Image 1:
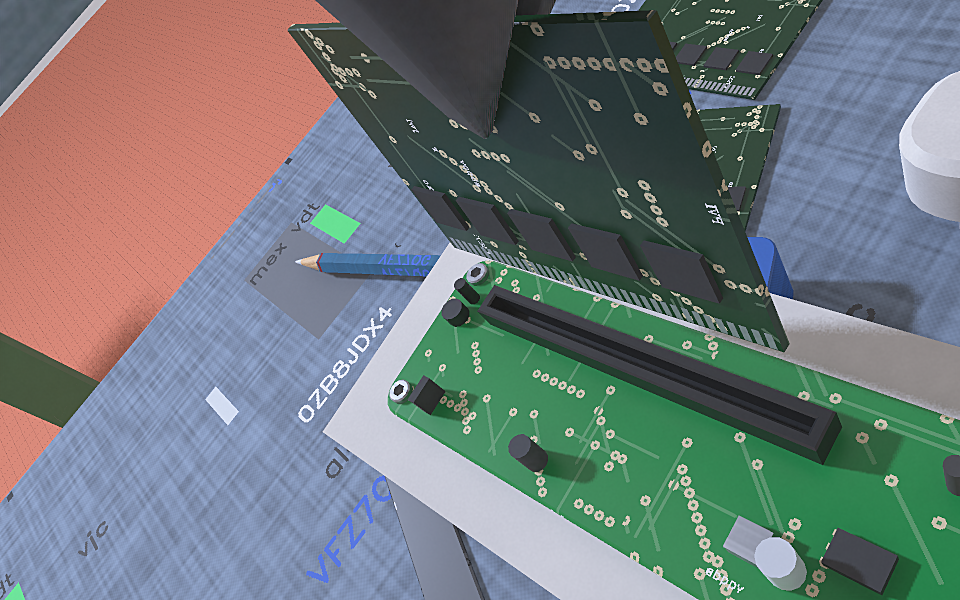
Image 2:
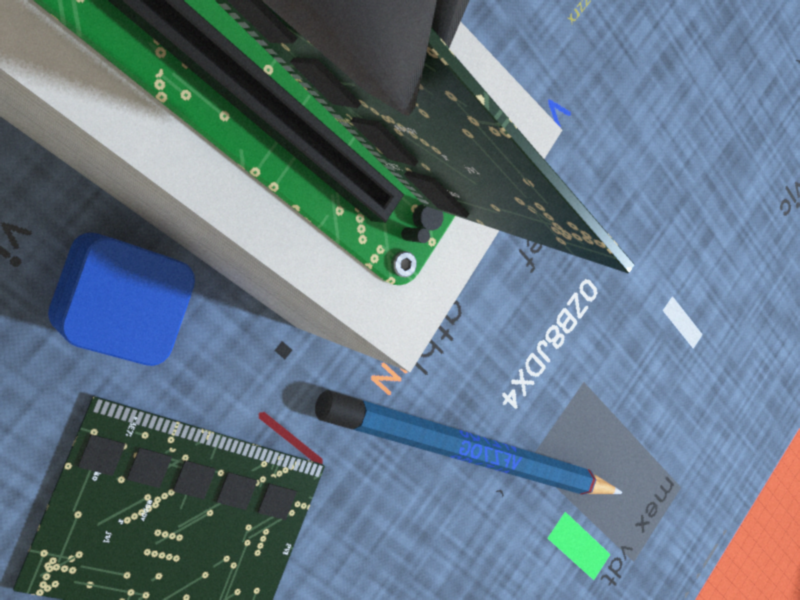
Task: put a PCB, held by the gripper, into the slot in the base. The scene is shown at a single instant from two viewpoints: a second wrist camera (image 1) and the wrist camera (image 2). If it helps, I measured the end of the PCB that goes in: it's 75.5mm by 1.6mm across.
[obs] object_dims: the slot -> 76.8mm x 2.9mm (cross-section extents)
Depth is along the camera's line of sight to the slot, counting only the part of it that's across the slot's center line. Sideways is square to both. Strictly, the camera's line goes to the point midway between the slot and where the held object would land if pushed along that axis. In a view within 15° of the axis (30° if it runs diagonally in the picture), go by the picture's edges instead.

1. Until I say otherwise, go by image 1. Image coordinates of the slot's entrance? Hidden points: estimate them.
(625,352)
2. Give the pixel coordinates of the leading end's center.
(588,286)
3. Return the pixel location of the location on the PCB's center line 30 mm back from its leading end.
(510,164)
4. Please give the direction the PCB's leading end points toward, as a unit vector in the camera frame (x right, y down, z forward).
[0.48, 0.61, 0.63]
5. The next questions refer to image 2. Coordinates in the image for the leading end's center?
(287,65)
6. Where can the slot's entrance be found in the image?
(251,83)
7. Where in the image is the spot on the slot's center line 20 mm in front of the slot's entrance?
(289,72)
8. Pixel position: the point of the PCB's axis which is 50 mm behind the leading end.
(442,78)
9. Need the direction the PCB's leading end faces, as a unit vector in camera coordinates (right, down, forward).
[-0.48, -0.26, 0.84]
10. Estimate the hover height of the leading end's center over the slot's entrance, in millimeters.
25.1 mm
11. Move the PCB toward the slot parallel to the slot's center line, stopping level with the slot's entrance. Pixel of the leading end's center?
(238,79)
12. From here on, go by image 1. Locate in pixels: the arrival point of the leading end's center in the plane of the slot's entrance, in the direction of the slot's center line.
(637,351)
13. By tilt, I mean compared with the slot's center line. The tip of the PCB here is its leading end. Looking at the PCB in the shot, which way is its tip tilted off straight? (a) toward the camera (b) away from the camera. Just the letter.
a
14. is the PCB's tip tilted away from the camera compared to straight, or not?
no
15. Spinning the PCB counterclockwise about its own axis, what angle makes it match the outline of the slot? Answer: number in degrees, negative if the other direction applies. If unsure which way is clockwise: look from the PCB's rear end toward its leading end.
+1
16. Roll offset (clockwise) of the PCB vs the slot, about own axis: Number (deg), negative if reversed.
+1
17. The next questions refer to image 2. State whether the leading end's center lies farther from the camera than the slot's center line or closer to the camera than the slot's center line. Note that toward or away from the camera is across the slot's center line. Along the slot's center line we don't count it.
Closer
